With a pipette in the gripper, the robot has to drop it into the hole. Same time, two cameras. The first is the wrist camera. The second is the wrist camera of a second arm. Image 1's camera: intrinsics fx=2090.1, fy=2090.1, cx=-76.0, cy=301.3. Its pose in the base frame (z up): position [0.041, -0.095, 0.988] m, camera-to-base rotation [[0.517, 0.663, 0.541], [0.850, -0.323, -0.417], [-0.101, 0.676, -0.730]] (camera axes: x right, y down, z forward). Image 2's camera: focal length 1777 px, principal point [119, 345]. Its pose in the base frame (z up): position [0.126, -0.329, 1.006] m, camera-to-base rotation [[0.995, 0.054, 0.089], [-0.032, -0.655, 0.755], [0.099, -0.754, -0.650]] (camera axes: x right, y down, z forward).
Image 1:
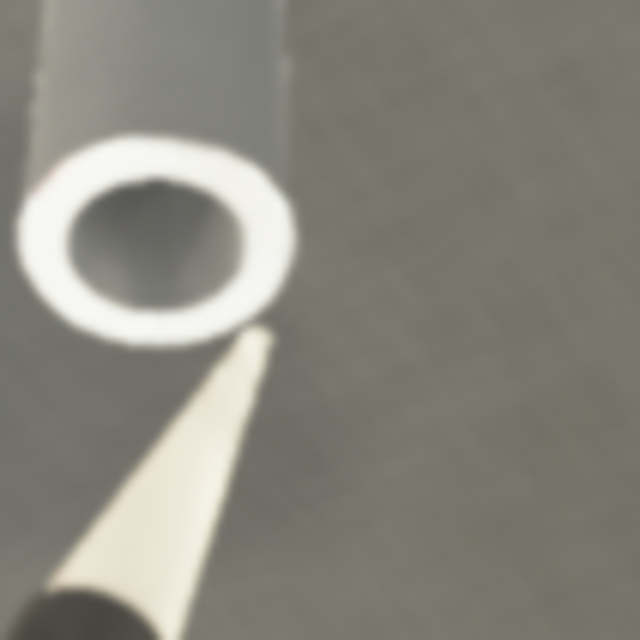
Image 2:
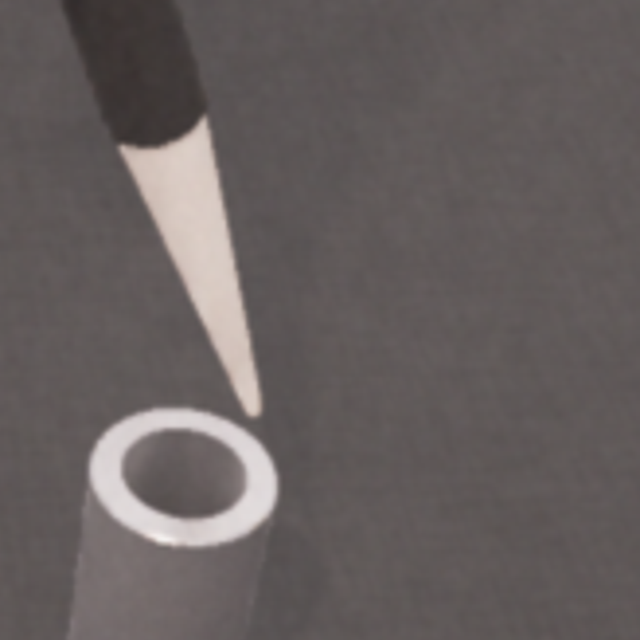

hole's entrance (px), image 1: [155, 247]
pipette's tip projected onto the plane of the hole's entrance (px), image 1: [256, 290]
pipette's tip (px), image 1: [257, 338]
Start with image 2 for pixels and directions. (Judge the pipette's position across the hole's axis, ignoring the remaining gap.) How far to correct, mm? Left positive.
7.7 mm
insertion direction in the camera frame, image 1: [0.10, -0.68, 0.73]
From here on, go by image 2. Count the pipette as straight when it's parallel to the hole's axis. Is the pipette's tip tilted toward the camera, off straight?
No.
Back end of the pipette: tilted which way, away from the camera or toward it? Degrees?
Toward the camera, 10°
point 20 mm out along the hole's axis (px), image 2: [203, 362]
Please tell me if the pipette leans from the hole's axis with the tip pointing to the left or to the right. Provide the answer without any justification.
right
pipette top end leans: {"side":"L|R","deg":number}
{"side":"L","deg":20}
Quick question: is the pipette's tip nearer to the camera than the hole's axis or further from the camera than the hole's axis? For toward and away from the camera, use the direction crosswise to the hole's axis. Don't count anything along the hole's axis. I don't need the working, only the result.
further
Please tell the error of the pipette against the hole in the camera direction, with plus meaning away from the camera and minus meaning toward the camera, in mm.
+7.9 mm
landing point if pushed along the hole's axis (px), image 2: [246, 444]
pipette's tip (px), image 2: [254, 409]
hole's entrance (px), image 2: [184, 472]
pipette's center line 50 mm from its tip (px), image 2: [164, 136]
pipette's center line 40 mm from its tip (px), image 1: [141, 559]
